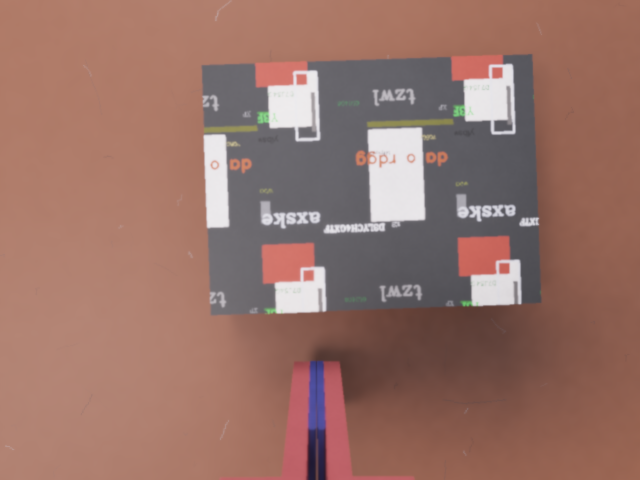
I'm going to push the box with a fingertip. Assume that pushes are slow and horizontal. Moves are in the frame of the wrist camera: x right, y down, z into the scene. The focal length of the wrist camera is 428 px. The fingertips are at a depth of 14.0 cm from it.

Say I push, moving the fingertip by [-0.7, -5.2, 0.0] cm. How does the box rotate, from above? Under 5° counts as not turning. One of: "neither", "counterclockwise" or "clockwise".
clockwise

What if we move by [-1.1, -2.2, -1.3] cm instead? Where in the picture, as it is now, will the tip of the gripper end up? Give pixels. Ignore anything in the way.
[279, 331]

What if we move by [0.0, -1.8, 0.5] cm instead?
[316, 329]
